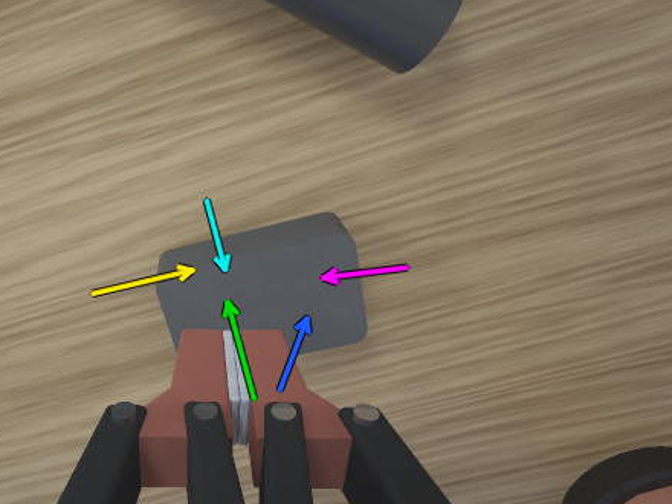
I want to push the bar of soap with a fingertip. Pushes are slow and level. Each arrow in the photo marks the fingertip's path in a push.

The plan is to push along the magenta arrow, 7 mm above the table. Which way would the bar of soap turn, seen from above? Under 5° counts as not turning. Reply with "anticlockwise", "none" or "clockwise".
none

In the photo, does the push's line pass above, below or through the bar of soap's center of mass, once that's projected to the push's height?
Through it

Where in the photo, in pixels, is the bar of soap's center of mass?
[260, 295]

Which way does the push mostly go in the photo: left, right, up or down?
left

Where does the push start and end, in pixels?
From [406, 267] to [323, 277]
